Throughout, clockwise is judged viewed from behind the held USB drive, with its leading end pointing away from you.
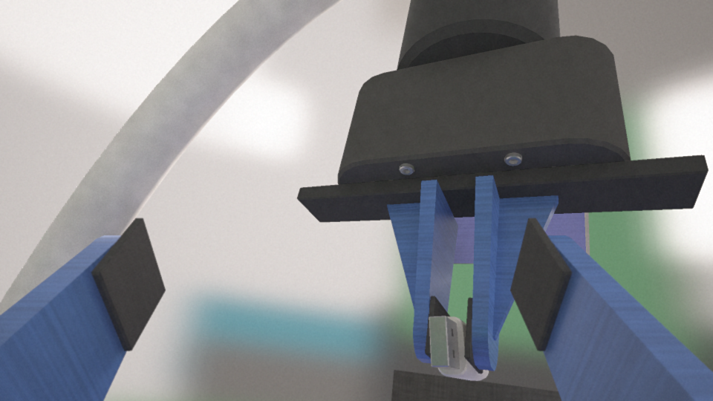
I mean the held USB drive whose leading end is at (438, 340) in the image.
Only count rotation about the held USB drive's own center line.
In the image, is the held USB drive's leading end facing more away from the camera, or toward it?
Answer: toward
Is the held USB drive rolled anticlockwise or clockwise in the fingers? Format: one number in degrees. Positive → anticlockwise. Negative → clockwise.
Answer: -6
